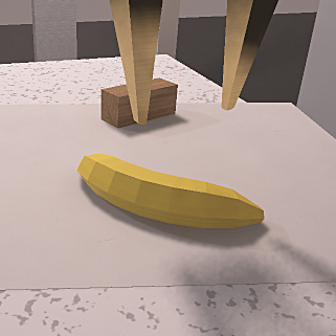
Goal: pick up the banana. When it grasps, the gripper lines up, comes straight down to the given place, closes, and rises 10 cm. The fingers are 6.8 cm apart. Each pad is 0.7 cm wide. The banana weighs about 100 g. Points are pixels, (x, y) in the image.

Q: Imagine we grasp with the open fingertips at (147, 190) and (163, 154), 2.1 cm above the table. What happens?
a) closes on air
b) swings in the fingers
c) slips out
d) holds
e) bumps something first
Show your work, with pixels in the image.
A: Way in: a finger hits the banana at (144, 178).
Answer: e
